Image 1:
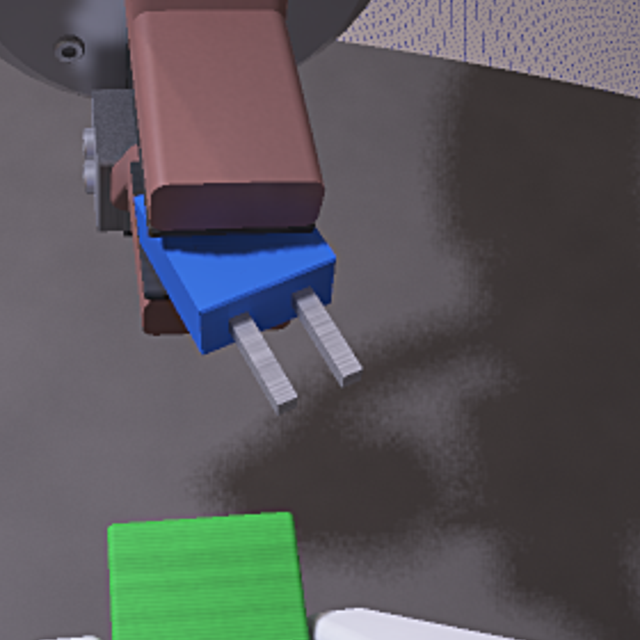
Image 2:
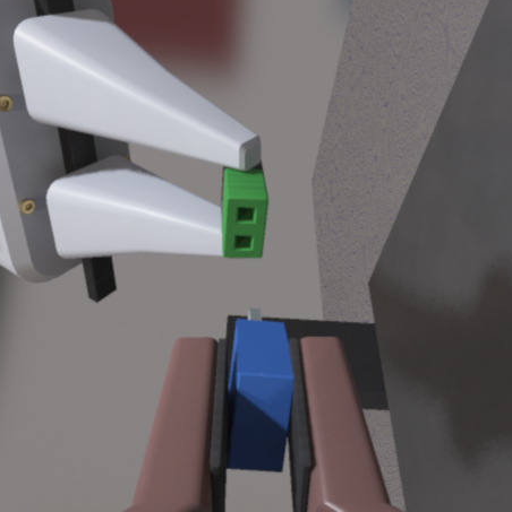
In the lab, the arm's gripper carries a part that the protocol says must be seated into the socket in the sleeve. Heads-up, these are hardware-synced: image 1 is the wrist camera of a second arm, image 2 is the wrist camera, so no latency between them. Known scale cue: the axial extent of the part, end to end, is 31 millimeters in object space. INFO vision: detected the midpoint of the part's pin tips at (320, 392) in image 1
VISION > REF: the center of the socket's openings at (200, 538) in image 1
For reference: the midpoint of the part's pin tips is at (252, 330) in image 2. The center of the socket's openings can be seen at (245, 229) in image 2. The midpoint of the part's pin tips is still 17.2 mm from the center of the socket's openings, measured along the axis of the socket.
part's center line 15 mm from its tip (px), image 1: (258, 290)
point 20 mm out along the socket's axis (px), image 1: (184, 371)
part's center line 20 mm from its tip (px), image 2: (257, 384)
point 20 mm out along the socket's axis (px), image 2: (250, 289)
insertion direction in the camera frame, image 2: [-0.08, -0.50, 0.87]
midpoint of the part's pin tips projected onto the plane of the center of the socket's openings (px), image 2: (247, 277)
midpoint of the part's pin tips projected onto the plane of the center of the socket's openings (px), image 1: (343, 535)

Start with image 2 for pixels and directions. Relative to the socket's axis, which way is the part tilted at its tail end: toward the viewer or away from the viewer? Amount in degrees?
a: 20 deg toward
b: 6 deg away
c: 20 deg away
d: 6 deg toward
a

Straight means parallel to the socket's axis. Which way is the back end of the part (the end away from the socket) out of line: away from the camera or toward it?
Toward it

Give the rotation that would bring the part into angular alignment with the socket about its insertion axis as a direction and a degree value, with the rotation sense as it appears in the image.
anticlockwise 3 deg

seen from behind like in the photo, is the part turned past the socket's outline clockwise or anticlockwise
clockwise

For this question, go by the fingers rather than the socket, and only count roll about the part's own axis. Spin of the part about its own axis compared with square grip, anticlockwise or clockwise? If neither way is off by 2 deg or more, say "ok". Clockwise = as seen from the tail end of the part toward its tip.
clockwise

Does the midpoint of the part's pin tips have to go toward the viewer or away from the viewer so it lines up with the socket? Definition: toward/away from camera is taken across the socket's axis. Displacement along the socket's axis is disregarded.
toward

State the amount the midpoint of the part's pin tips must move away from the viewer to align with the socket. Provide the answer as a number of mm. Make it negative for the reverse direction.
-14.6

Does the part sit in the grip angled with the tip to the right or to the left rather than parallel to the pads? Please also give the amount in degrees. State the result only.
2 deg left

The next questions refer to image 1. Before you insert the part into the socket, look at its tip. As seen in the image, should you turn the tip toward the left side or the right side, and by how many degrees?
The left side, 19 degrees

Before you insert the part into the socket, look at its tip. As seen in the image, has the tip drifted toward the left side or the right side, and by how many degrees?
The right side, 19 degrees
